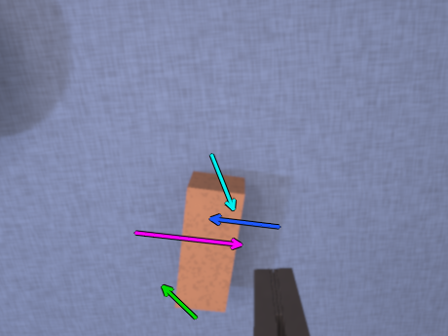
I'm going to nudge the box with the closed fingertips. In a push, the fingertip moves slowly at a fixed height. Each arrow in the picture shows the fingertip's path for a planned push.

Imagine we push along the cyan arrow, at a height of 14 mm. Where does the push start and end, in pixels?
From (211, 155) to (233, 208)

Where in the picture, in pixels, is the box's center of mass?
(209, 243)

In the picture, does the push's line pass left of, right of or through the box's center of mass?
Right of it

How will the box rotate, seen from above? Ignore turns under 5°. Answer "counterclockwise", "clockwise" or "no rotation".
clockwise
